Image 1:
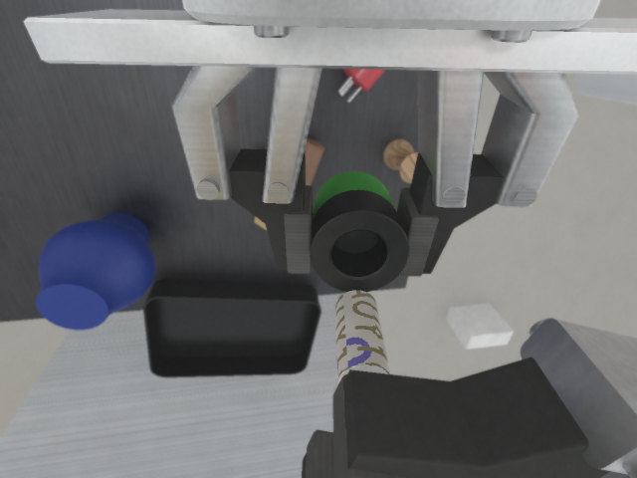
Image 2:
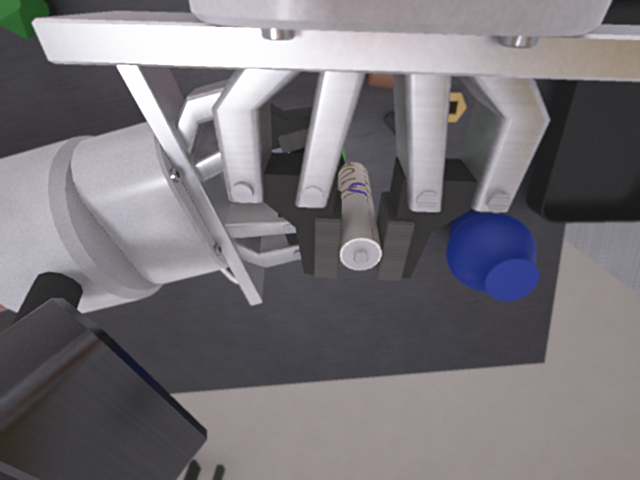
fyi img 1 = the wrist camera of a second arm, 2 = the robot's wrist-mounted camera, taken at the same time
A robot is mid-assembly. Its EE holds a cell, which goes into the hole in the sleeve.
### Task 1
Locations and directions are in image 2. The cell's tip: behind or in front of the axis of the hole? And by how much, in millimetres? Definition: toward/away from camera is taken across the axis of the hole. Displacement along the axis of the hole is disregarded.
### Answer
in front, 3 mm
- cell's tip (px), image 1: [355, 304]
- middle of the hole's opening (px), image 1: [359, 256]
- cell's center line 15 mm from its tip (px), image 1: [361, 353]
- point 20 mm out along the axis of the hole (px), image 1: [369, 317]
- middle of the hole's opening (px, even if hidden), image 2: [314, 181]
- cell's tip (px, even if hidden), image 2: [352, 175]
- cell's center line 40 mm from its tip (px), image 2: [359, 245]
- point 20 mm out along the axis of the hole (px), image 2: [311, 211]
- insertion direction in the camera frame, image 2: [0.04, -0.62, 0.79]
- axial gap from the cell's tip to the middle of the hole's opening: 1 mm
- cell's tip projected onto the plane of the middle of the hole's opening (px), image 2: [352, 173]
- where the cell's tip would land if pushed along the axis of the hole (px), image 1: [355, 301]
